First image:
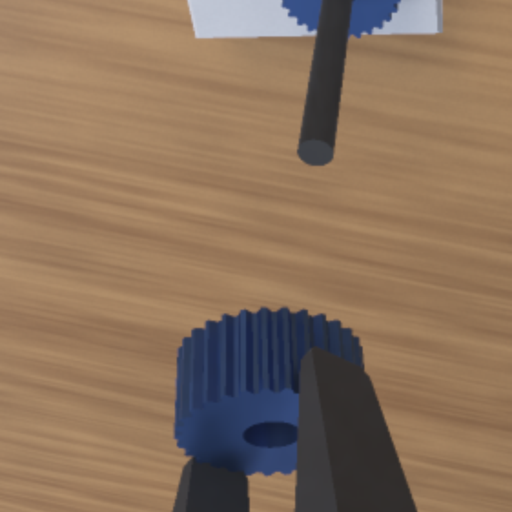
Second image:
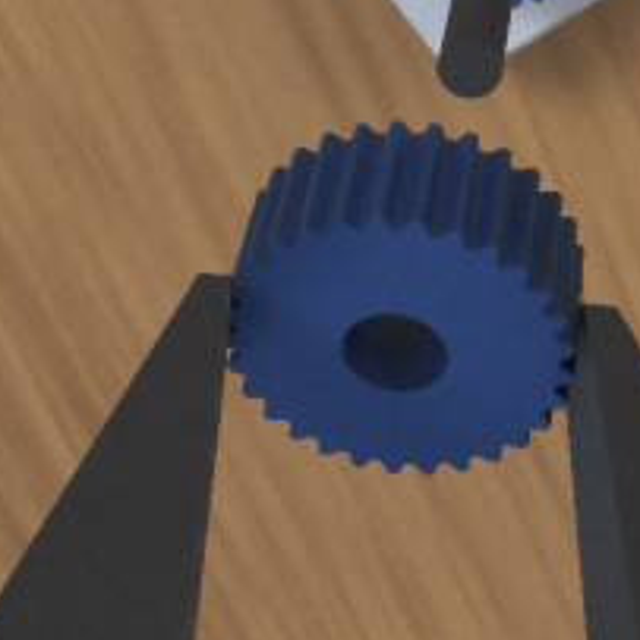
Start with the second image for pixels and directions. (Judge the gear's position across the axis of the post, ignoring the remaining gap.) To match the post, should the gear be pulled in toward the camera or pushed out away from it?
Pushed out
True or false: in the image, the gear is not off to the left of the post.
False
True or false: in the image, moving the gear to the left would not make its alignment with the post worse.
False
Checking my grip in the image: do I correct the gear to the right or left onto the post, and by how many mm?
Right, 2 mm
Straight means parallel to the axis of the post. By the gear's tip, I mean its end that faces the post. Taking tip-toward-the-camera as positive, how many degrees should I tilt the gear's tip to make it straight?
-12 degrees
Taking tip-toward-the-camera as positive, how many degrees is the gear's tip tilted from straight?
12 degrees
